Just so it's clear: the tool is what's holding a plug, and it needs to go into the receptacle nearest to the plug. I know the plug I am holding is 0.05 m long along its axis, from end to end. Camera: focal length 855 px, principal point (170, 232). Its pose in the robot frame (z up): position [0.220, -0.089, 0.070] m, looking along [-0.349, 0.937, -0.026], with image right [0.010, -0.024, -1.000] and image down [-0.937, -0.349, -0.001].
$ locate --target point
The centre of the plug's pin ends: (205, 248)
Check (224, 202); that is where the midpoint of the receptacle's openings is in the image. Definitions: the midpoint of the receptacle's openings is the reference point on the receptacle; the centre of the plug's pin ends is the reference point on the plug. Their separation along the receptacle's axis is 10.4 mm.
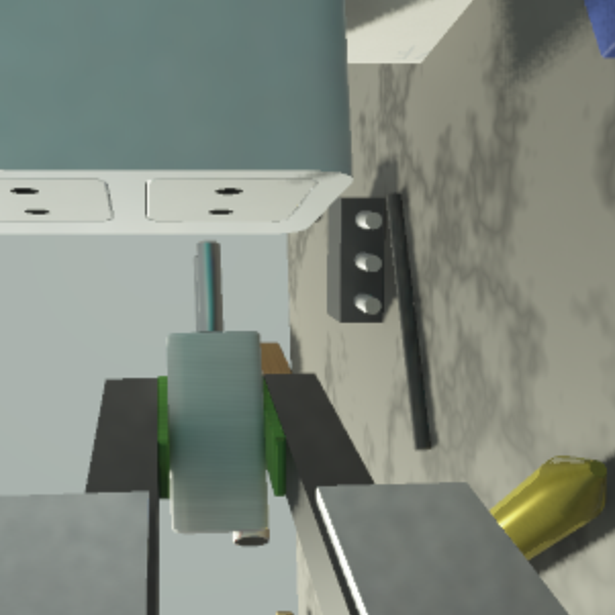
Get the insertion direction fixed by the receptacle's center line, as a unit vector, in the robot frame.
[0.86, 0.52, 0.00]
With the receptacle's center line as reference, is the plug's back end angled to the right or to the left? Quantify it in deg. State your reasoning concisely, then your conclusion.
Leading end at (205, 248)
50 mm back along its center line: (215, 514)
If it were straight, that would be at (209, 515)
The difference has a component of 6.4 px to the right
At about 5.4 px/mm, that's 6.4 / 5.4 = 1.2 mm
Its back end leans asin(1.2 / 50) = 1° that way, so its leading end points to the left
Answer: 1° right
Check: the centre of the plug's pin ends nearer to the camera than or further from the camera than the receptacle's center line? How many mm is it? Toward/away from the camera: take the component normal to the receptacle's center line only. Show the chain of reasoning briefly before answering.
Leading end at (205, 248), receptacle at (224, 202)
Gap along the axis ≈ 10.4 mm
Pushed straight in, it lands at (205, 197)
Its miss has a component of 5.6 px nearer to the camera
Scale that way ≈ 1.1 px/mm
Offset = 5.6 / 1.1 = 5.1 mm
Answer: 5.1 mm nearer
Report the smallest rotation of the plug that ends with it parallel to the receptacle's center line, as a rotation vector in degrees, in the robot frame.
[-1, 1, 1]
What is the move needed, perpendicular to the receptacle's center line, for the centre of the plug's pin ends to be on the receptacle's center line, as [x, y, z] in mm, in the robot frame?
[-2.4, 4.0, -4.3]
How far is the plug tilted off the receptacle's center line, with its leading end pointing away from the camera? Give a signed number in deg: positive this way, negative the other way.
-1
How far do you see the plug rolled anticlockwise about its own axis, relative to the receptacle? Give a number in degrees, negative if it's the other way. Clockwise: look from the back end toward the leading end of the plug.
+1
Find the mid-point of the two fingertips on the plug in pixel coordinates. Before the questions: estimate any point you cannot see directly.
(210, 398)
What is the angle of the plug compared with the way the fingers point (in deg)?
71
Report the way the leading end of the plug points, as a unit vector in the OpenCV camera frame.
[-0.03, -0.99, 0.16]
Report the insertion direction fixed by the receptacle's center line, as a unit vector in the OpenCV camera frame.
[0.00, -0.98, 0.18]
